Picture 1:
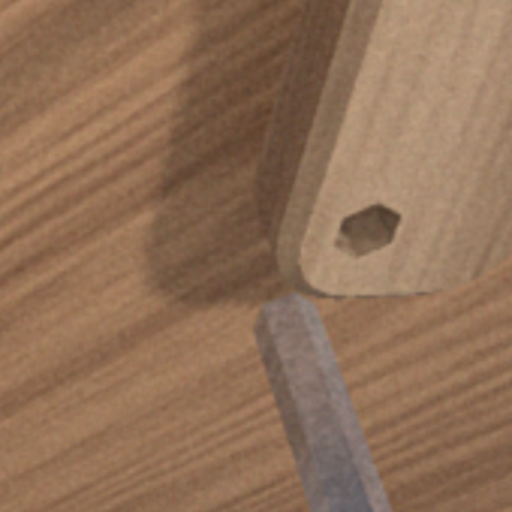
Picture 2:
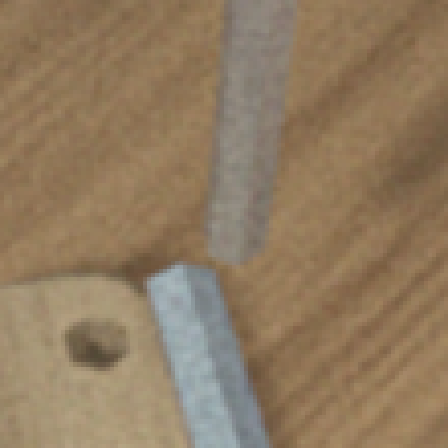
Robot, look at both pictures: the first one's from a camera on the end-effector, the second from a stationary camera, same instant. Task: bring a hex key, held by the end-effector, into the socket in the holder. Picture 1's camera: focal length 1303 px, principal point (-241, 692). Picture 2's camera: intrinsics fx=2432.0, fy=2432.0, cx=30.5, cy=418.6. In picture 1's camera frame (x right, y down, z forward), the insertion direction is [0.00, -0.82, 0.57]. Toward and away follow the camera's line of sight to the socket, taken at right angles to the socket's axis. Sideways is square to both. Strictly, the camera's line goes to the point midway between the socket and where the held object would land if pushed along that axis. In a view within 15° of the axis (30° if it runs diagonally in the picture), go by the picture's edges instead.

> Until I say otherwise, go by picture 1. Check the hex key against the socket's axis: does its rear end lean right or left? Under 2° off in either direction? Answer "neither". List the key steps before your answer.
Tip at (282, 315)
20 mm back along its center line: (334, 464)
If it were straight, that would be at (334, 464)
The difference has a component of 0.0 px right
At about 12.51 px/mm, that's 0.0 / 12.51 = 0.0 mm
Its rear end leans asin(0.0 / 20) = 0° that way
So: neither
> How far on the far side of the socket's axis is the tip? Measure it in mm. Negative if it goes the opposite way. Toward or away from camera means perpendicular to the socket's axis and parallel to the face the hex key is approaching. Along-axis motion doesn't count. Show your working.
Picture 1: tip at (282, 315), socket at (367, 231)
Picture 2: tip at (234, 242), socket at (97, 343)
Let g be the gap along the axis, d the offset away from picture 1's camera, and s the offset to the right in picture 1
s ≈ -9.7 mm
In picture 1 it looks 3.6 mm out along the axis: 0.67 g + 0.74 d + 0.03 s = 3.6
In picture 2 it looks 12.0 mm across the axis (right is positive): -0.71 d - 0.7 s = 12.0
Solving: g = 13.9 mm, d = -7.3 mm
So: -7.3
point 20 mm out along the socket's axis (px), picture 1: (423, 362)
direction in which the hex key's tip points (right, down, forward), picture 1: [0.00, -0.82, 0.57]
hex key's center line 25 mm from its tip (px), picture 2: (255, 52)
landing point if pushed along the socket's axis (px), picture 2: (223, 333)
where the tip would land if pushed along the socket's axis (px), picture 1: (252, 226)
